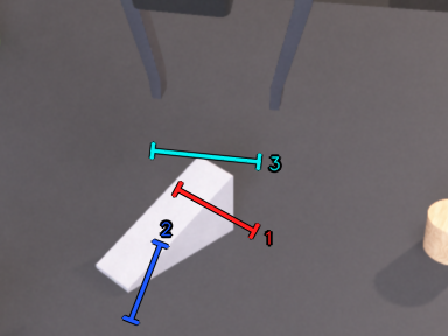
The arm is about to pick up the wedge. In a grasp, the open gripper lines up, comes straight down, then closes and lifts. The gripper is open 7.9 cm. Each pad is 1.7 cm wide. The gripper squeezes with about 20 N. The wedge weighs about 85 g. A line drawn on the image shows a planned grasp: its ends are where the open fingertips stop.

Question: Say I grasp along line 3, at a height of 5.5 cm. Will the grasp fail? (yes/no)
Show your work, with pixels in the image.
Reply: Open fingertips: (152, 150) and (259, 161)
Way in: clear.
Between the pads: nothing. They close 0.6 cm short of it.
Answer: yes
